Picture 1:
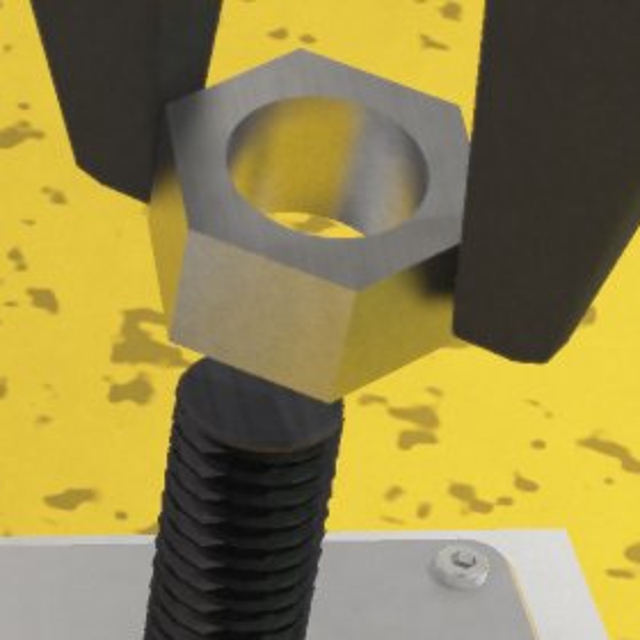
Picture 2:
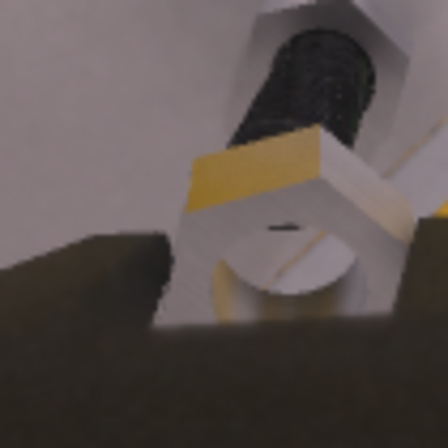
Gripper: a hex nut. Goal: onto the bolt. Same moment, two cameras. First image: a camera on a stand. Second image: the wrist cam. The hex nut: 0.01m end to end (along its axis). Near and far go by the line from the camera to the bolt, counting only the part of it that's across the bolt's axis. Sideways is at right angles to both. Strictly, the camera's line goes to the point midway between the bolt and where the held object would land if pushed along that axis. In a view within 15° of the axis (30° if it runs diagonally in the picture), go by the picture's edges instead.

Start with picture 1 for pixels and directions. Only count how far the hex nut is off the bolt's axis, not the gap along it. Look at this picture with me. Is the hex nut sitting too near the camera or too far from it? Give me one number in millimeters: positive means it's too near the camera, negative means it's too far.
+2.4 mm

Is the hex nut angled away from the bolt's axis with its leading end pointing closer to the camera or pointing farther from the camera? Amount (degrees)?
farther, 10°

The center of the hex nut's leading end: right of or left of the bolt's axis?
right

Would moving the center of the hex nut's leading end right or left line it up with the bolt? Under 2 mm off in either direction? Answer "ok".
ok

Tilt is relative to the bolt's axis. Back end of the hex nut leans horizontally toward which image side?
Right

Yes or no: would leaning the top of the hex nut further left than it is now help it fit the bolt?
yes
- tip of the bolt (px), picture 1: [261, 393]
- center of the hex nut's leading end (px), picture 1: [302, 281]
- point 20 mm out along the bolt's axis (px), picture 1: [301, 141]
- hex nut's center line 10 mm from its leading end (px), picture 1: [326, 167]
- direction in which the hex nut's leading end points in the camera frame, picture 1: [-0.09, 0.61, 0.79]
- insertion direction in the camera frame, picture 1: [-0.08, 0.75, 0.66]
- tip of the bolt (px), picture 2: [279, 177]
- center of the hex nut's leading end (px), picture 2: [290, 232]
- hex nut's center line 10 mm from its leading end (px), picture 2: [289, 291]
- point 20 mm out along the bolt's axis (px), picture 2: [245, 256]
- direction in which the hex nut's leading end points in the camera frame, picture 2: [-0.17, -0.45, 0.88]
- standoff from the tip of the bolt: 11.1 mm
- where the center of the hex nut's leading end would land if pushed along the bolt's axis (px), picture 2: [305, 190]
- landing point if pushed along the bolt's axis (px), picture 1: [280, 417]

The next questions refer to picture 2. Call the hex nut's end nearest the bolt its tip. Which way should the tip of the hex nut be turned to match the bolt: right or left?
Right

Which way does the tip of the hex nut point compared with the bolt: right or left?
Left
